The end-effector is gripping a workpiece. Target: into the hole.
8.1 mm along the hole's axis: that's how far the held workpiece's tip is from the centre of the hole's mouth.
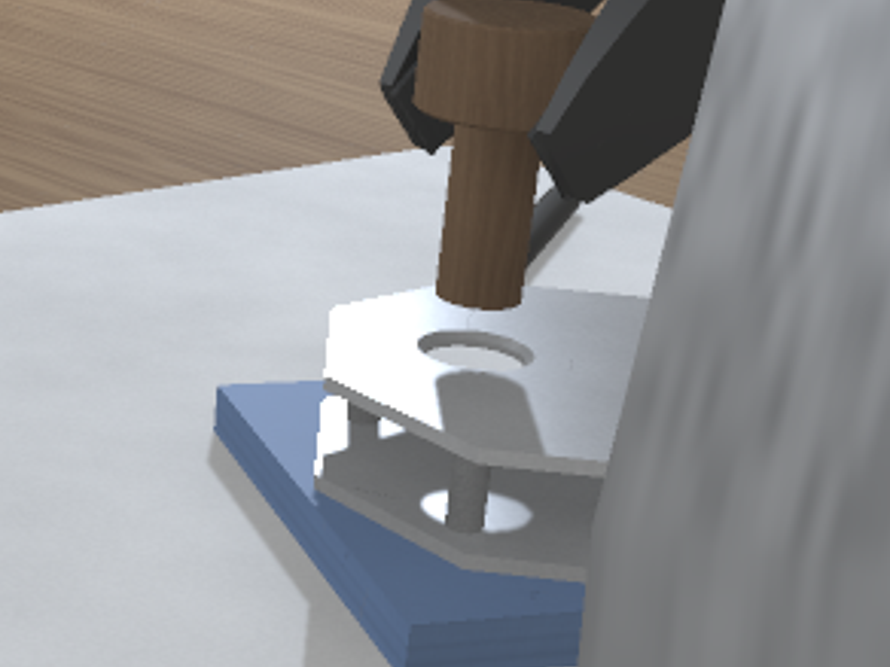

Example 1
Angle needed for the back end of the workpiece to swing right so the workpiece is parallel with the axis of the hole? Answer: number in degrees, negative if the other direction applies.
0.0
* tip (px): x=478, y=296
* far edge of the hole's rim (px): x=477, y=333
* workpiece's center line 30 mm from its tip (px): x=504, y=82
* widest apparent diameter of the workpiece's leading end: 87 px
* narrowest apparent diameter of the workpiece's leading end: 26 px
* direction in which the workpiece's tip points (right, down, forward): [-0.06, 0.94, 0.33]
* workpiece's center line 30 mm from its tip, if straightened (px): x=504, y=82
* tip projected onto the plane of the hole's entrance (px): x=471, y=350
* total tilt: 0.0°
